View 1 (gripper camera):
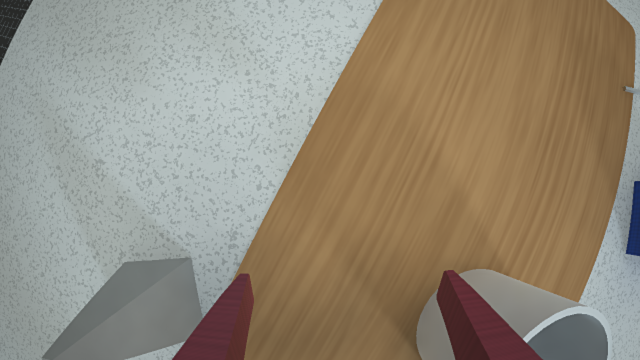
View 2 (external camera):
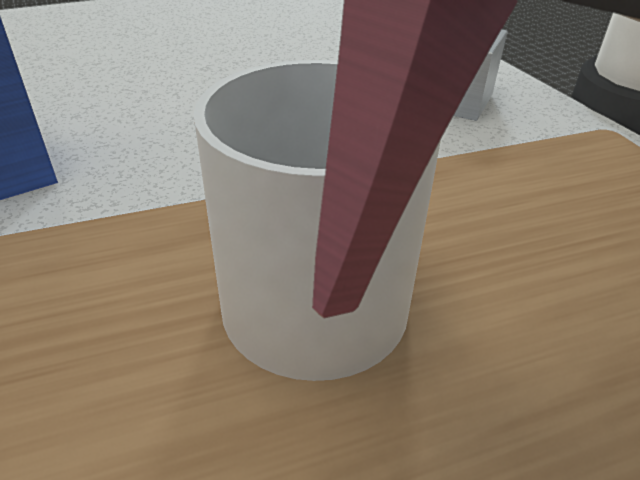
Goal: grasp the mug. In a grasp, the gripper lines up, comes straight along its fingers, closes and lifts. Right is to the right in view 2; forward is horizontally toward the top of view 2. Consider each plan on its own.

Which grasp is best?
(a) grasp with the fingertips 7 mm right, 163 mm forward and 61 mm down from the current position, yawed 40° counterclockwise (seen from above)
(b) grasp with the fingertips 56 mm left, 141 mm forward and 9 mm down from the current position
(b)
